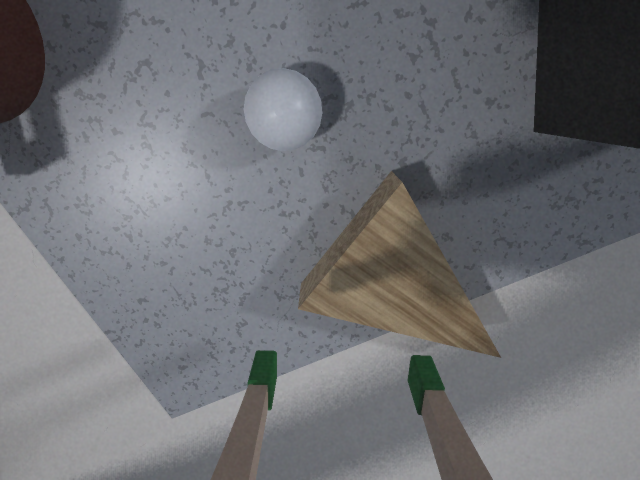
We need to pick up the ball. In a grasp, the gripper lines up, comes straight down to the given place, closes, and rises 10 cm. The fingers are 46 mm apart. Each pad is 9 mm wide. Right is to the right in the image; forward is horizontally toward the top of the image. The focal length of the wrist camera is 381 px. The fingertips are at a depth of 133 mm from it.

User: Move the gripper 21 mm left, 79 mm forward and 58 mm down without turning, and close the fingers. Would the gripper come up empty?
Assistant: No.
